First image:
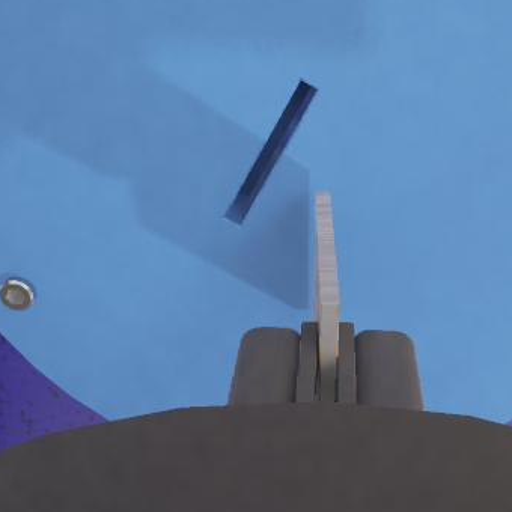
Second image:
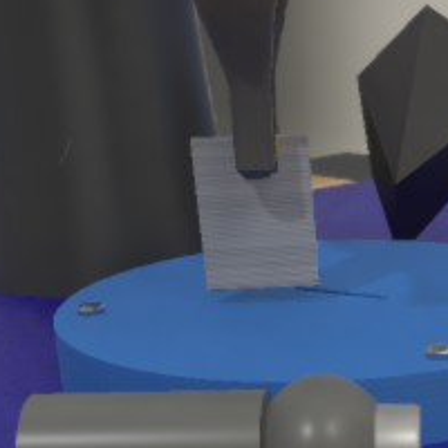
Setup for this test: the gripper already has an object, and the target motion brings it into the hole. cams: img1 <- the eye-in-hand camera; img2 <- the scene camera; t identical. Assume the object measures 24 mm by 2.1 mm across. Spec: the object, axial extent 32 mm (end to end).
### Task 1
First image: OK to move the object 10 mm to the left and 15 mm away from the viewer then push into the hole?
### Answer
No. That move goes the wrong way. Tilt the object's rear end 3 degrees to the left, pivoting on its leading end. Twist it 28 degrees clockwise, as seen from its rear end. Shift the object 10 mm to the left and 15 mm toward the viewer. Then slide it straight in.

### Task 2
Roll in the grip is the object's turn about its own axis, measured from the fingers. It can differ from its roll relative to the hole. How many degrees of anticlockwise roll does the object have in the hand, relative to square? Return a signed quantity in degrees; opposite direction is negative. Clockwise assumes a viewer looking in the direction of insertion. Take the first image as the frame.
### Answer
0
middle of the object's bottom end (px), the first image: (321, 264)
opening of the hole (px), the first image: (269, 156)
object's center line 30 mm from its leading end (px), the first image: (327, 382)
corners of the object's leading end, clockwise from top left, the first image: (315, 191), (329, 191), (326, 330), (313, 330)
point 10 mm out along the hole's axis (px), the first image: (262, 180)
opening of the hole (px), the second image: (339, 292)
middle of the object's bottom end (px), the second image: (264, 286)
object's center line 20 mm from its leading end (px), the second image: (255, 194)
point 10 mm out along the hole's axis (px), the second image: (336, 247)
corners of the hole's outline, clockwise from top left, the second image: (289, 288), (295, 285), (390, 295), (384, 298)
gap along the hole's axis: 4 mm
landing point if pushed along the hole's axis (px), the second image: (265, 303)
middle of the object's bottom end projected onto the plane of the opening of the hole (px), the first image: (321, 253)

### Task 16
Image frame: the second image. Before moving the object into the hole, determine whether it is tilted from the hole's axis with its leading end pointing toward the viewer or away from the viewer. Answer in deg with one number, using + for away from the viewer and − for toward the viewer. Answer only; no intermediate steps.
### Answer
3

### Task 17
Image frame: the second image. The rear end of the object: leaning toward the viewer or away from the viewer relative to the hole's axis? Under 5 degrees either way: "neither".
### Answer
neither
